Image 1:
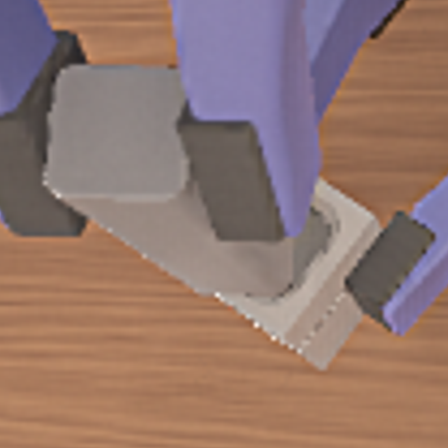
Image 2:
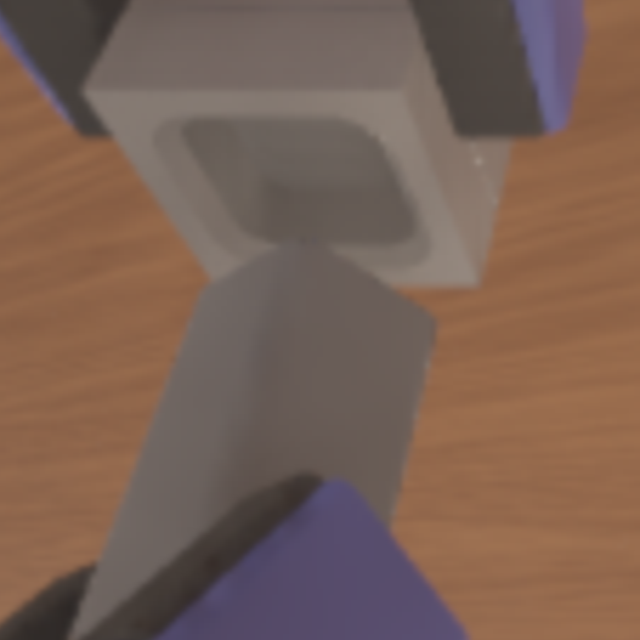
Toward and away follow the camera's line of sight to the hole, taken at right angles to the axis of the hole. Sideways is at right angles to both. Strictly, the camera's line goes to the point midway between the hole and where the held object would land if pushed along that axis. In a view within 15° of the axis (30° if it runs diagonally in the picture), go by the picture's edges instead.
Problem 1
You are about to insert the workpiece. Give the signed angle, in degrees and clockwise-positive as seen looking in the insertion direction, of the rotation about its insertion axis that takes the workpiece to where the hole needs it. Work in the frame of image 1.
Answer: +33.3°
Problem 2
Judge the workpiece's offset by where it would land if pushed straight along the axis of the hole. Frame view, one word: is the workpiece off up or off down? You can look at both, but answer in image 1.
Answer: down
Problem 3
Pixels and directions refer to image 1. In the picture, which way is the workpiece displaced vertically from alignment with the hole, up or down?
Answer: Down
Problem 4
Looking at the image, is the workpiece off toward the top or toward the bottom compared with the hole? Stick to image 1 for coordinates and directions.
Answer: It's off toward the bottom of the image.
